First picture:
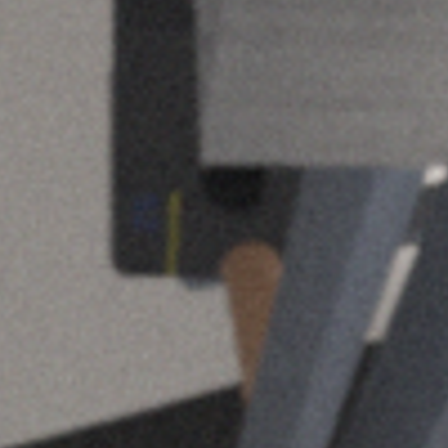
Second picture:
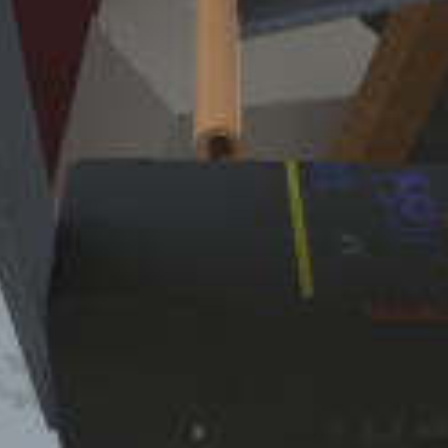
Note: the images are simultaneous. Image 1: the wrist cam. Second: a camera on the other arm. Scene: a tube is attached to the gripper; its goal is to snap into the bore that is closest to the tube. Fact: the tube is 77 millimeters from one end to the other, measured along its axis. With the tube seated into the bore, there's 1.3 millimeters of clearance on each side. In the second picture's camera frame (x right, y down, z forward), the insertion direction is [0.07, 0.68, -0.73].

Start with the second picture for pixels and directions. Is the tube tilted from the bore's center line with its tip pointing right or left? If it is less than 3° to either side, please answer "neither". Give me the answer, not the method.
neither
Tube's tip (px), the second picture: (219, 149)
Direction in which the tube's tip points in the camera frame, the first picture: [-0.06, -0.63, 0.77]
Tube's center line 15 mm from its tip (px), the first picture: (261, 321)
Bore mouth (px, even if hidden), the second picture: (210, 268)
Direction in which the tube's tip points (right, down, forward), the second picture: [0.06, 0.68, -0.73]

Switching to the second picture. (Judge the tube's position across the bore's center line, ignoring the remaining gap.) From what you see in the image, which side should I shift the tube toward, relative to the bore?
The left

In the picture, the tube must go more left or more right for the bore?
More left
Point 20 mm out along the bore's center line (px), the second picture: (208, 187)
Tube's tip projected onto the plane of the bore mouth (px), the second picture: (224, 271)
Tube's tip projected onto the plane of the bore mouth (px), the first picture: (232, 175)
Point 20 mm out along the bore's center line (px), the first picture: (245, 243)
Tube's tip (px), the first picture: (250, 268)
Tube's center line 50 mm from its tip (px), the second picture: (216, 11)
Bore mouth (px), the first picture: (234, 186)
